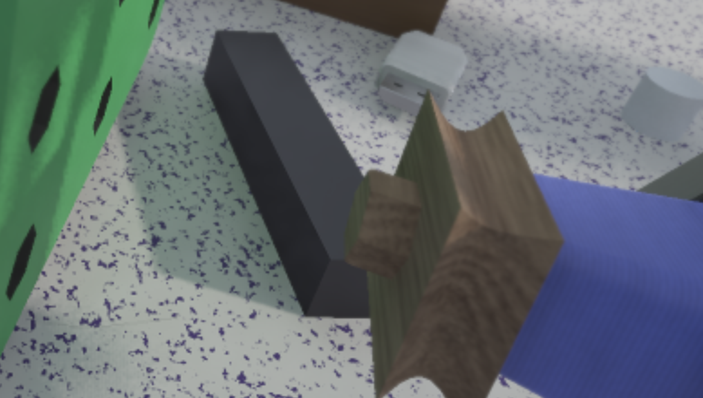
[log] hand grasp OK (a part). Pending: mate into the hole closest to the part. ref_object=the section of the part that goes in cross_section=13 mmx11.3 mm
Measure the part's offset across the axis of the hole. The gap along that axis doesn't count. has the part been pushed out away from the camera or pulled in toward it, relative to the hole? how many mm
pushed out away from the camera, 3.5 mm
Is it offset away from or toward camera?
Away
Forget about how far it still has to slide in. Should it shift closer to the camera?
Yes
